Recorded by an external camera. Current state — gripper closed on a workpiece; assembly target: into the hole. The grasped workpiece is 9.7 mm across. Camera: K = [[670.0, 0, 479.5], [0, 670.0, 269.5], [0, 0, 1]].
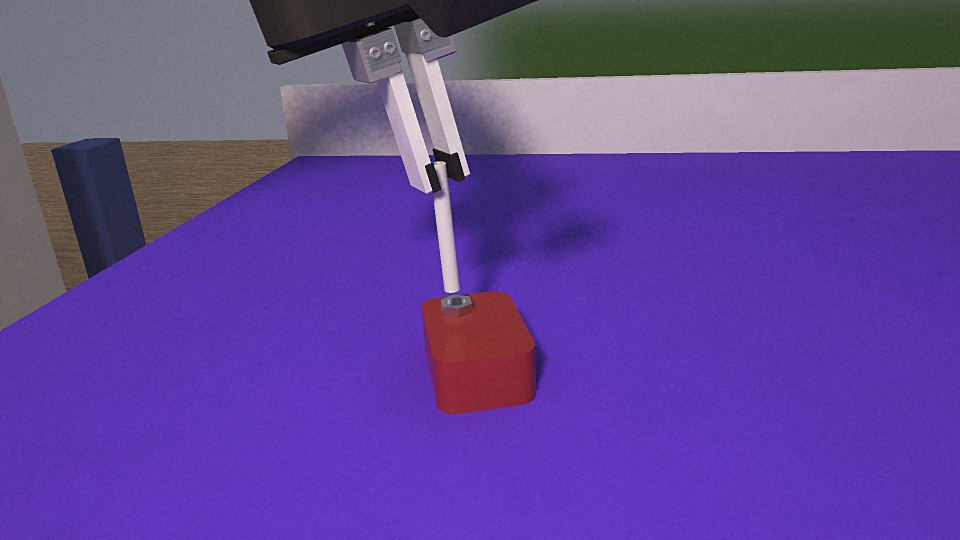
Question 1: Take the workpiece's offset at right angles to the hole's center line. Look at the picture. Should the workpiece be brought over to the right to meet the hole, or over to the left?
right

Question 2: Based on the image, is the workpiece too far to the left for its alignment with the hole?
Yes

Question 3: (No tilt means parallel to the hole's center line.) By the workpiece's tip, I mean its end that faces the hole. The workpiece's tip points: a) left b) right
b

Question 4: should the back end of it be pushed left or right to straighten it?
right
